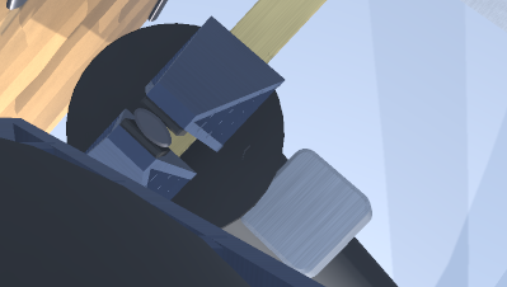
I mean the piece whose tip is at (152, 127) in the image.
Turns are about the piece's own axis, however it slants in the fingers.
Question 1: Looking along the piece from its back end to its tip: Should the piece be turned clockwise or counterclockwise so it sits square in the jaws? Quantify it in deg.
4° clockwise
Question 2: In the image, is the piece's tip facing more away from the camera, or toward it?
toward
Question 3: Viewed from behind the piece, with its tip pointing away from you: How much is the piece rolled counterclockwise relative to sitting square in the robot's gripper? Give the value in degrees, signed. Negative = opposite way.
4
